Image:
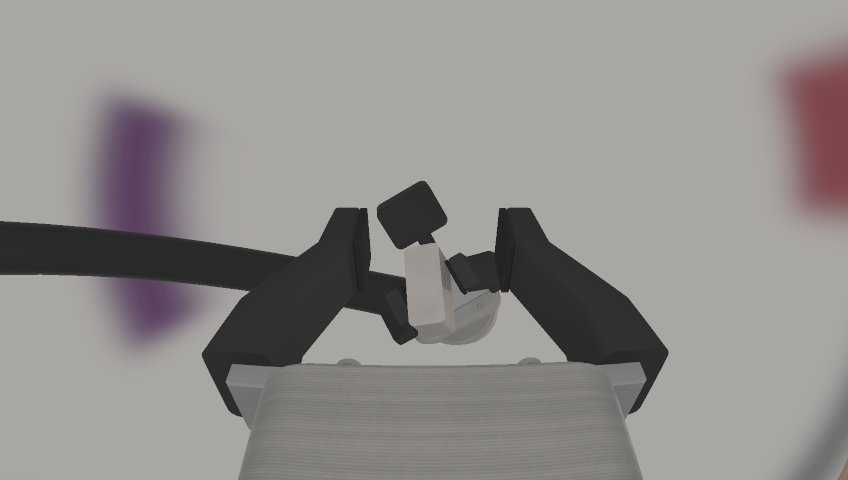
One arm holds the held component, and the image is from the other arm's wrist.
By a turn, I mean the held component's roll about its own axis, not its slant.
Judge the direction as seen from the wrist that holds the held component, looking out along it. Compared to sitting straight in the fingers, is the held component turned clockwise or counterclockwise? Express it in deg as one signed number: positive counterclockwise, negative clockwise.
+21
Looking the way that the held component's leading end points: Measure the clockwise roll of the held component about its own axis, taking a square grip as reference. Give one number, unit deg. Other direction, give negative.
-21
